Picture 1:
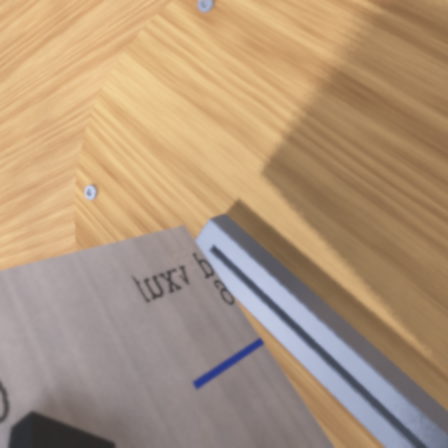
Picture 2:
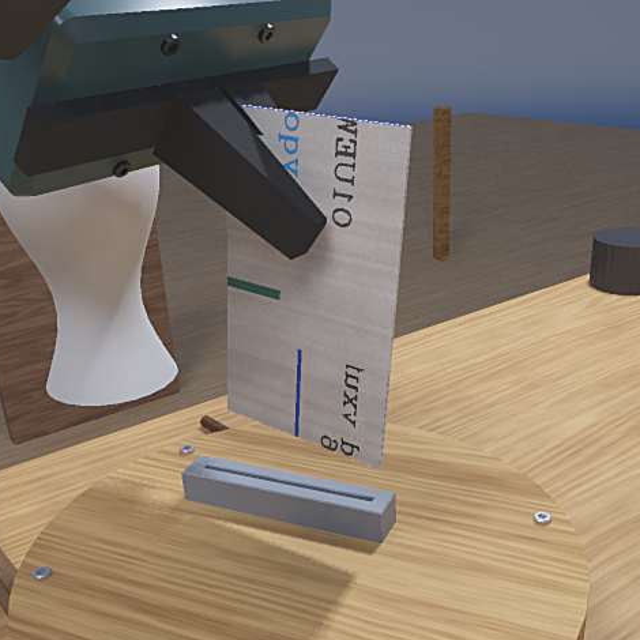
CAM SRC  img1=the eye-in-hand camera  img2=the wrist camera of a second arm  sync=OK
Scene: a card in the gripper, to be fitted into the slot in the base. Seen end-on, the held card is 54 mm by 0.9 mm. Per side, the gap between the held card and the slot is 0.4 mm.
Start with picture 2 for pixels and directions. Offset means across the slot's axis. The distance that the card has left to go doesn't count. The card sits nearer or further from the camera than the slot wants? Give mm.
Nearer, 2.9 mm.
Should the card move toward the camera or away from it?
away
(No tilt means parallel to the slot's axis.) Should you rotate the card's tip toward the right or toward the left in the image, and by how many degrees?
Toward the right, 6°
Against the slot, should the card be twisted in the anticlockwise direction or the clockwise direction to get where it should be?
anticlockwise
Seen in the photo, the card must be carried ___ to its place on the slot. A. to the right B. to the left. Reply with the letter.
B
